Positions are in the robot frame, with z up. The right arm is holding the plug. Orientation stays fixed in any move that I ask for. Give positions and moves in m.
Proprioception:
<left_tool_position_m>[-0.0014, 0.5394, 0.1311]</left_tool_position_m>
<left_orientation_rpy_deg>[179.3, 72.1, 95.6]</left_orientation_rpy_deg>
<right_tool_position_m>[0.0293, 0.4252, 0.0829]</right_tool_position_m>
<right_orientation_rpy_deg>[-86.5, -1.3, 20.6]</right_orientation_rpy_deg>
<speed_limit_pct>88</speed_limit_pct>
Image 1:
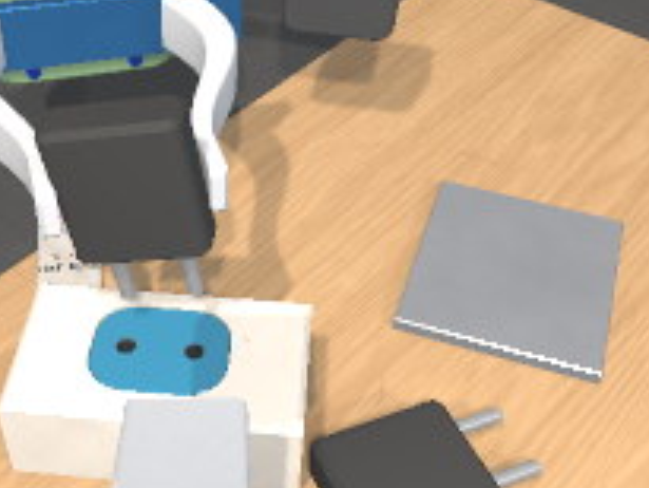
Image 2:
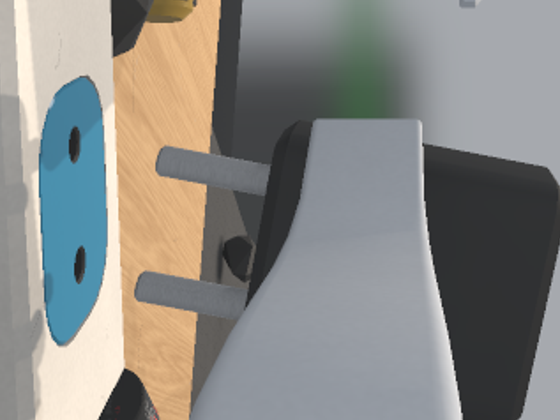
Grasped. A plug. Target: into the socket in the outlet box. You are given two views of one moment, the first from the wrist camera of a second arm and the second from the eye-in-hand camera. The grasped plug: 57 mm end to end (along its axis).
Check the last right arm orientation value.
[-86.5, -1.3, 20.6]
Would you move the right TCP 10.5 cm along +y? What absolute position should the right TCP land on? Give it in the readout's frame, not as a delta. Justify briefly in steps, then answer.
Now at [0.0293, 0.4252, 0.0829]
Move by [0.0000, 0.1050, 0.0000]
x: 0.0293 + 0.0000 = 0.0293
y: 0.4252 + 0.1050 = 0.5302
z: 0.0829 + 0.0000 = 0.0829
=> [0.0293, 0.5302, 0.0829]
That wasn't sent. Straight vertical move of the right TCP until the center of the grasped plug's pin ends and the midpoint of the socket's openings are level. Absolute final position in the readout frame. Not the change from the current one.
[0.0293, 0.4252, 0.0702]
